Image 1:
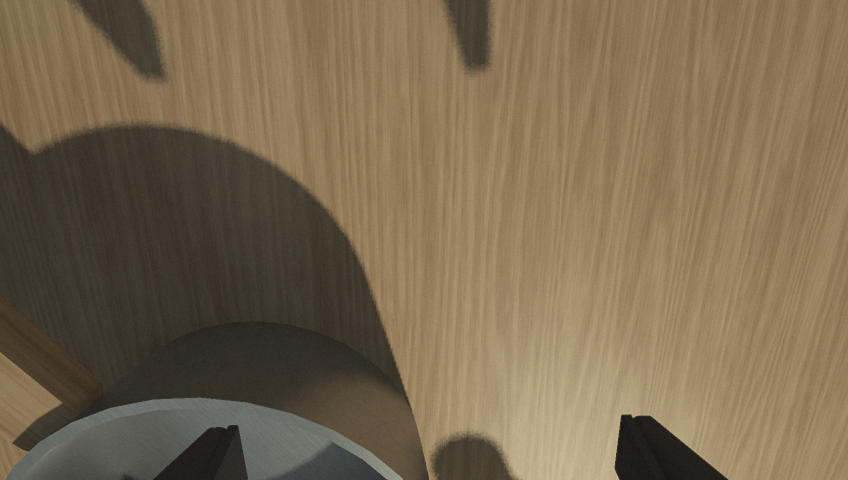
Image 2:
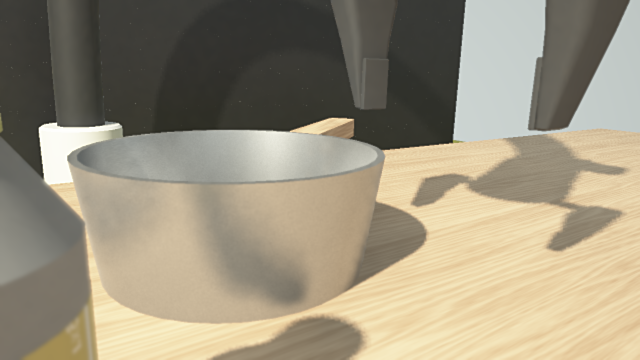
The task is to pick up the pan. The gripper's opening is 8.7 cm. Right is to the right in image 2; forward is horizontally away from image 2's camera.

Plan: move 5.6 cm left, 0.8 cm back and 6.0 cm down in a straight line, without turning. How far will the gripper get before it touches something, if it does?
All the way
